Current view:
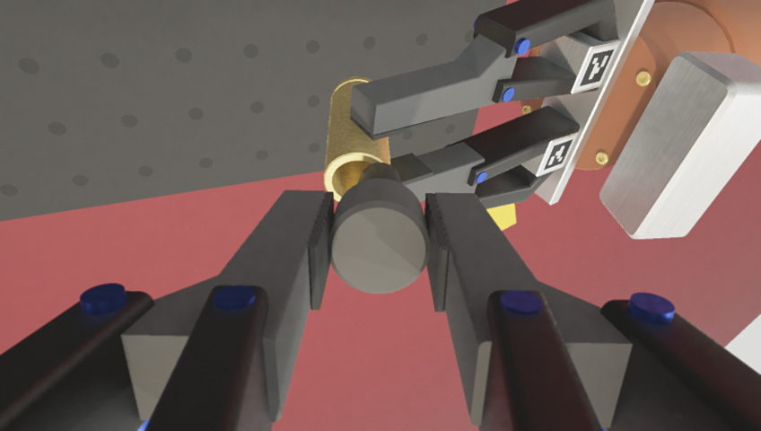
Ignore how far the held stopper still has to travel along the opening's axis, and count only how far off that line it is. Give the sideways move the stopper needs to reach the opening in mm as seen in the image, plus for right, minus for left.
-6.1 mm
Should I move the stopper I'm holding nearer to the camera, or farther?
I should move it farther.
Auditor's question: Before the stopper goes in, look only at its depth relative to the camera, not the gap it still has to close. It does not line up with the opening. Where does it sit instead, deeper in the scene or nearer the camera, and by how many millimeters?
Nearer the camera, 1.3 mm
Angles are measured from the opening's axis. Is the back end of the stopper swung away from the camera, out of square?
No
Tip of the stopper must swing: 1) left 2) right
1
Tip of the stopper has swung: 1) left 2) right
2
